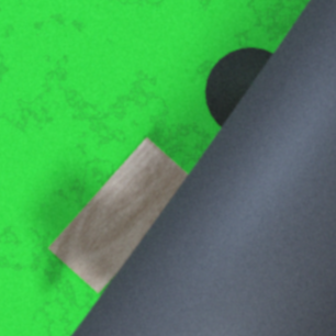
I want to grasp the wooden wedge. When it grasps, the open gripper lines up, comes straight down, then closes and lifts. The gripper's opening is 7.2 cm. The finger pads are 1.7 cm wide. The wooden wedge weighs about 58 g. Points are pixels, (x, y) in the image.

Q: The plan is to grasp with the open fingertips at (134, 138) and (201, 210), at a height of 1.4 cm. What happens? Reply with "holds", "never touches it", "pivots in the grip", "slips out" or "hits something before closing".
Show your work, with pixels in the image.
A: Way in: clear.
The fingers overlap it by 1.9 cm from their tips.
Width at the pads: 4.9 cm
Once gripped, the pads press on it head-on.
Weight: about 58 g
Center of mass: (135, 201), 3.3 cm horizontally from the middle of where it's gripped
The pads can hold that.
Answer: holds
